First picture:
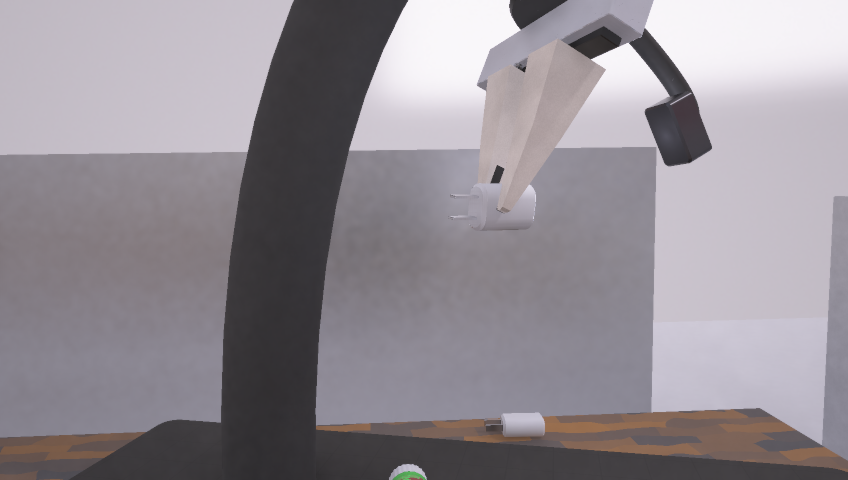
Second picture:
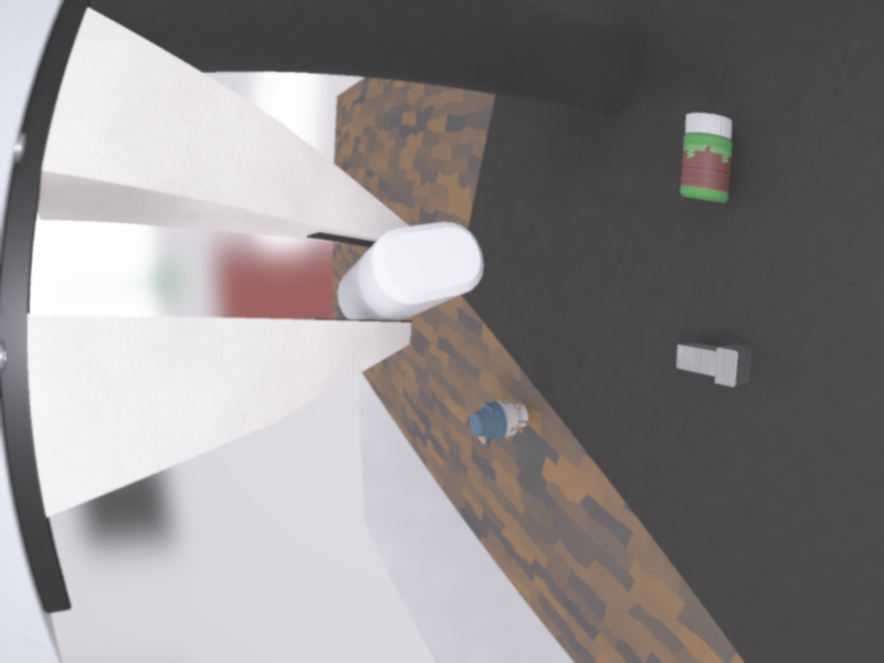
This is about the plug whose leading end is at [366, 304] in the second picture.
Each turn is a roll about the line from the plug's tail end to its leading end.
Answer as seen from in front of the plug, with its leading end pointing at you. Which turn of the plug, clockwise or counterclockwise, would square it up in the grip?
Counterclockwise

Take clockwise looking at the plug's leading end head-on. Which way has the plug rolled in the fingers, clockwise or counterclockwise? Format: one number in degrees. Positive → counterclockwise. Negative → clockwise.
-13.0

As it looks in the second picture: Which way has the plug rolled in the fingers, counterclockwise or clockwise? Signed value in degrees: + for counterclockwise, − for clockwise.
13.0

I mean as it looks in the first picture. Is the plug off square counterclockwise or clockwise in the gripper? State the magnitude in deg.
13.0 degrees clockwise
